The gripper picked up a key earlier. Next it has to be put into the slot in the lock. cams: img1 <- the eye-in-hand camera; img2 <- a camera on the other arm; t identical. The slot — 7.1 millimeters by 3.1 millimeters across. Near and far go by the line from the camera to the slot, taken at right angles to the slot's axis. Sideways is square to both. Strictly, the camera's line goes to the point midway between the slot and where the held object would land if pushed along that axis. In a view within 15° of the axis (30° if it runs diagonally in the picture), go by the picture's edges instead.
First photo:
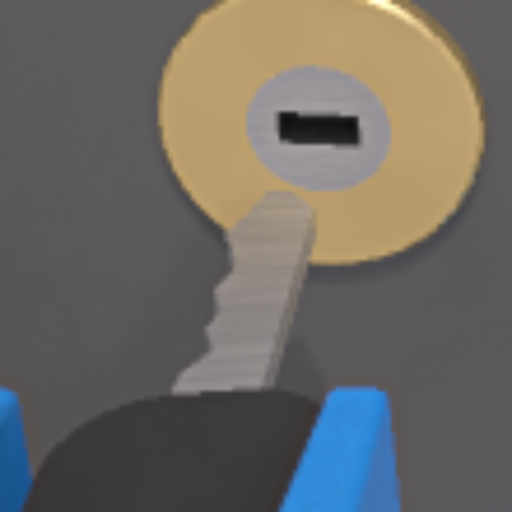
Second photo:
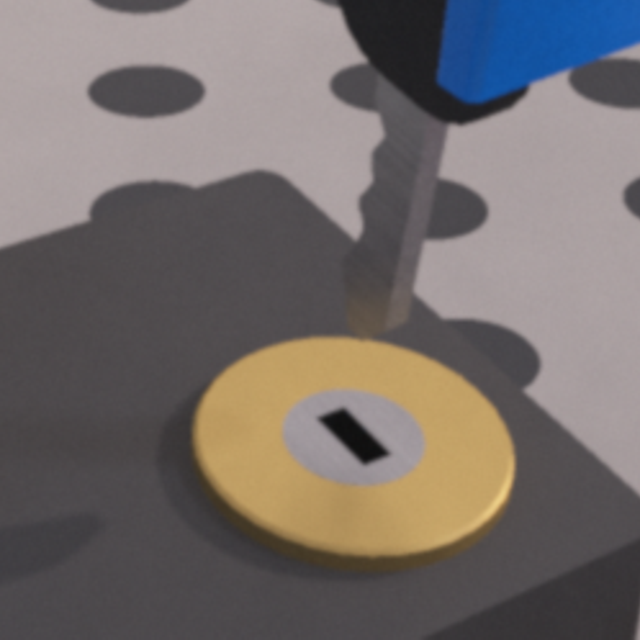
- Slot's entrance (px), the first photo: (318, 129)
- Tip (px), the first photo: (280, 203)
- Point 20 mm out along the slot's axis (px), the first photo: (248, 265)
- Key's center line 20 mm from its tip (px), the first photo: (231, 357)
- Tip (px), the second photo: (365, 329)
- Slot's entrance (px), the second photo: (353, 436)
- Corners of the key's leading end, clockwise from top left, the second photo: (346, 327), (369, 317), (383, 332), (361, 342)
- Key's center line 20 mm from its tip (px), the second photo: (403, 144)
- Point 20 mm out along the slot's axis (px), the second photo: (375, 244)
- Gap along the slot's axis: 11.3 mm
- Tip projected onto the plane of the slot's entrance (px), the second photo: (353, 436)
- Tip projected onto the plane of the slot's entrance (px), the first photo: (318, 129)
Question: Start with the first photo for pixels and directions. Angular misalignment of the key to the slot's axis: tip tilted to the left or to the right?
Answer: Left
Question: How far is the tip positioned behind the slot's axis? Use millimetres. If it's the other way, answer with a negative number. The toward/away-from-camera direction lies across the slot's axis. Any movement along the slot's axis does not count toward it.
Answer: 0.0
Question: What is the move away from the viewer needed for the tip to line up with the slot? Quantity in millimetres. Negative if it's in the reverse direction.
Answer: 0.0
